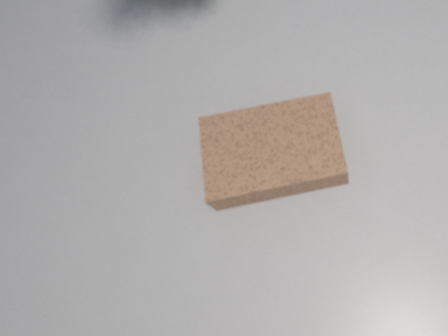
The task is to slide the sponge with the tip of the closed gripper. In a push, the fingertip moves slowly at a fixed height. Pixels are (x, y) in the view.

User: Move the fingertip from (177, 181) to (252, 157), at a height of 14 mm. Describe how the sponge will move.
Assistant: It slides along with almost no turn.
